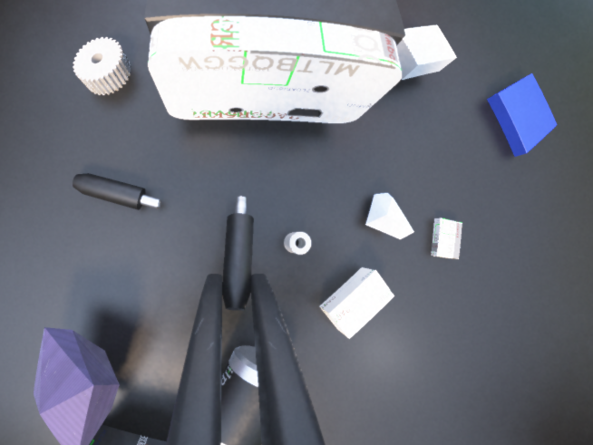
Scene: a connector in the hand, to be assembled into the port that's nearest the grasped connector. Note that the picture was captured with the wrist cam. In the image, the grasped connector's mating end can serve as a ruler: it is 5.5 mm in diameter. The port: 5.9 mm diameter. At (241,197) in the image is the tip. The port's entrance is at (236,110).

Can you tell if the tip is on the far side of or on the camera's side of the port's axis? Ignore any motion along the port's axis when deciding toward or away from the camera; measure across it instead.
Far side
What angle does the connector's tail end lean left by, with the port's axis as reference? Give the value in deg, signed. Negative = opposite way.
3
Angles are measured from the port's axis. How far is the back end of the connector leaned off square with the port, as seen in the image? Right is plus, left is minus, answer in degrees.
-3°
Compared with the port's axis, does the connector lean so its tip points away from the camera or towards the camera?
Away
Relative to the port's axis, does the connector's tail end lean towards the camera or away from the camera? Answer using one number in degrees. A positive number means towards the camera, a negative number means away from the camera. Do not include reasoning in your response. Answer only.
20
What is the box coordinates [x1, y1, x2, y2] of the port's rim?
[230, 107, 242, 112]
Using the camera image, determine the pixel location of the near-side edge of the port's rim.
(236,107)
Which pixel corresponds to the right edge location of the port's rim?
(242,110)
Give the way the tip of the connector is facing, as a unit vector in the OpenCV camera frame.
[0.07, -0.94, 0.34]
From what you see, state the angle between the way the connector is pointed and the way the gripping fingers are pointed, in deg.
40°
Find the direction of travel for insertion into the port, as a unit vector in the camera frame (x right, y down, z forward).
[0.00, -1.00, 0.01]
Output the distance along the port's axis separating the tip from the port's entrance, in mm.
44 mm
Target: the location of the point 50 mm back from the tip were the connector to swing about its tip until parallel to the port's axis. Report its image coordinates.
(241,302)
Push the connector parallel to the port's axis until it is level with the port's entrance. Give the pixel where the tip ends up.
(240,112)
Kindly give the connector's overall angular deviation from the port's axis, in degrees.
20°
